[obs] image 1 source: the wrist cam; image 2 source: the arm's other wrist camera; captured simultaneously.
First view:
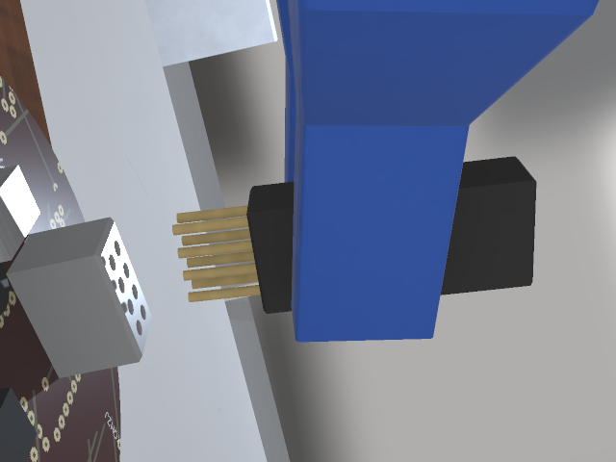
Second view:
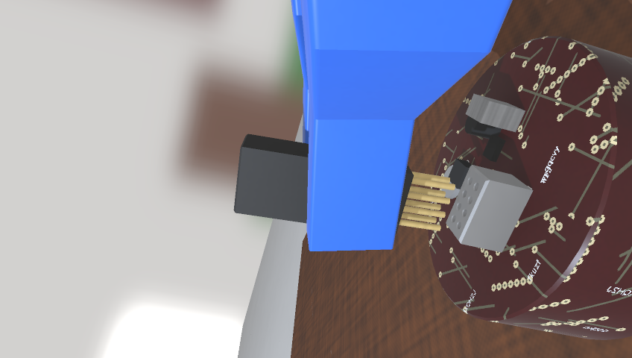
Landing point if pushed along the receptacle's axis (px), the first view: (133, 268)

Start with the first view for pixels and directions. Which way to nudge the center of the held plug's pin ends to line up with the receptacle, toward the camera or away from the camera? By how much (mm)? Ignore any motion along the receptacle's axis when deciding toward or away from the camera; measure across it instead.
2.8 mm toward

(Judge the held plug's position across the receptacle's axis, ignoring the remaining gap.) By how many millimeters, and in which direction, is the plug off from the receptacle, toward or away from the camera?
2.8 mm away from the camera
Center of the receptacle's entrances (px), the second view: (464, 203)
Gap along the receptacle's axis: 5.1 mm
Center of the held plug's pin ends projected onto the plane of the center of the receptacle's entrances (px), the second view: (472, 210)
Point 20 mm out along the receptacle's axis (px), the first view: (333, 245)
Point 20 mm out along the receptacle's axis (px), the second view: (355, 178)

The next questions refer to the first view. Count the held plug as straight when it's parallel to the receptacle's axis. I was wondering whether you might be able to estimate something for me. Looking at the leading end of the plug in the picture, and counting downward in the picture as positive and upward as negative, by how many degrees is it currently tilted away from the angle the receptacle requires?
-5°

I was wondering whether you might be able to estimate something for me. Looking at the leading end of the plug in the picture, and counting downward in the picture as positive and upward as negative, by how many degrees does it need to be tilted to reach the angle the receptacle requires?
+5°

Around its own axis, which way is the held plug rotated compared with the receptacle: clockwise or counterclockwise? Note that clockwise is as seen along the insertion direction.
Clockwise
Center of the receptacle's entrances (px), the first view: (128, 288)
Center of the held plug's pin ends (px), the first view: (183, 258)
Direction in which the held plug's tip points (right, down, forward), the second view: [0.98, 0.15, 0.09]

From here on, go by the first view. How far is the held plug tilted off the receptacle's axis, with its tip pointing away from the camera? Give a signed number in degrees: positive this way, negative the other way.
0
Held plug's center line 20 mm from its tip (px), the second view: (325, 186)
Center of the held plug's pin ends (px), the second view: (444, 204)

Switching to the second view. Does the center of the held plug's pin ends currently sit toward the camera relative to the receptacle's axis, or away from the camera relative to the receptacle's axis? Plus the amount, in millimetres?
3.1 mm toward

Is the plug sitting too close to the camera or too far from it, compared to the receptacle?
Too close
